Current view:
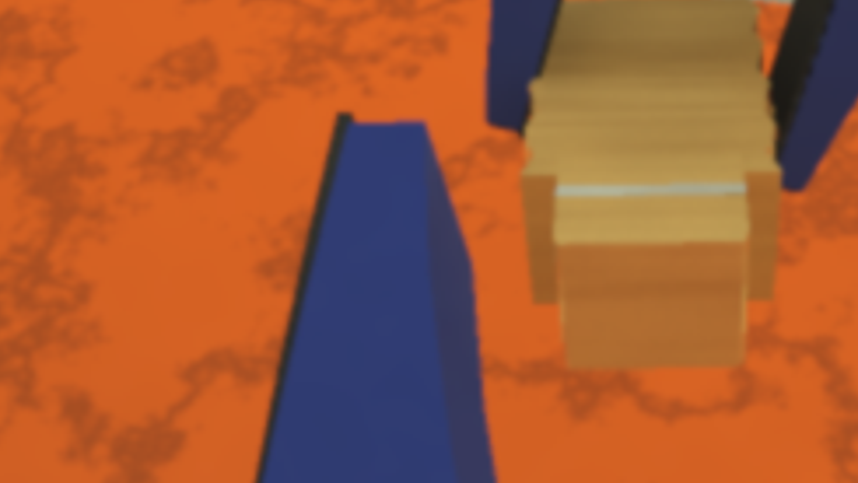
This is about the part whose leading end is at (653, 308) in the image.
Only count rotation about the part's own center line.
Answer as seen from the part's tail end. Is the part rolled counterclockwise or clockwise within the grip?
clockwise

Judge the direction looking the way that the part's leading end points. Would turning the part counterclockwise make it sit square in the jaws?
yes
